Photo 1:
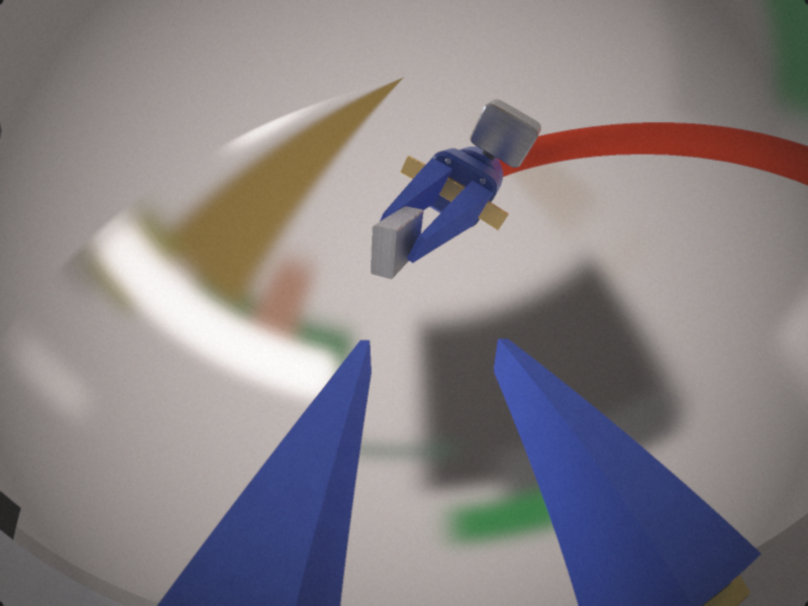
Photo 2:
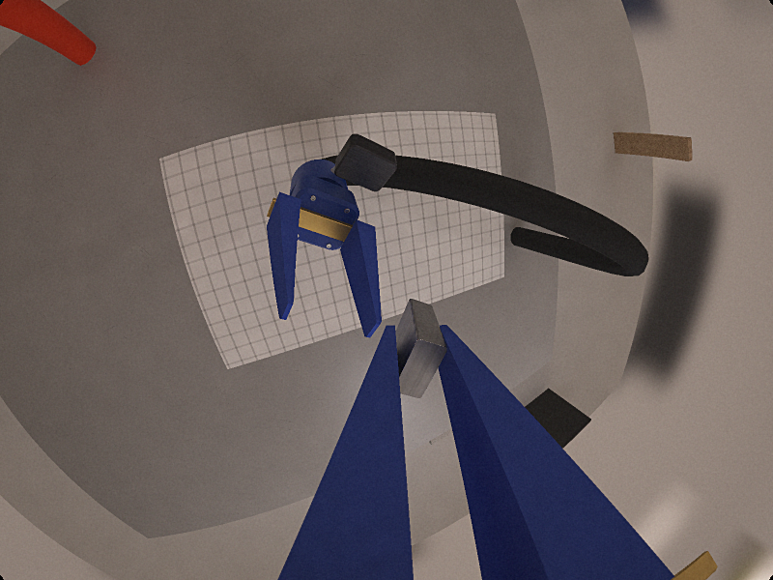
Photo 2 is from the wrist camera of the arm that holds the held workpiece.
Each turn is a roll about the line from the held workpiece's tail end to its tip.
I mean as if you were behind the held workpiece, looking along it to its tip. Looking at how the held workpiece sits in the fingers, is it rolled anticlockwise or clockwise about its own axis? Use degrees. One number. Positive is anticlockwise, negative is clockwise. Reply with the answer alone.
-20
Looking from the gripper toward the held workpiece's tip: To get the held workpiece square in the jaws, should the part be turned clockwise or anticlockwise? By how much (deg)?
20 degrees anticlockwise
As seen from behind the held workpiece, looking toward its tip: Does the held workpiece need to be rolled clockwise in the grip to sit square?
No
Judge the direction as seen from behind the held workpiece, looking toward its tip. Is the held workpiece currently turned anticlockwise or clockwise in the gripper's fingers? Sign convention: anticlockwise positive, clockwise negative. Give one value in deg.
-20
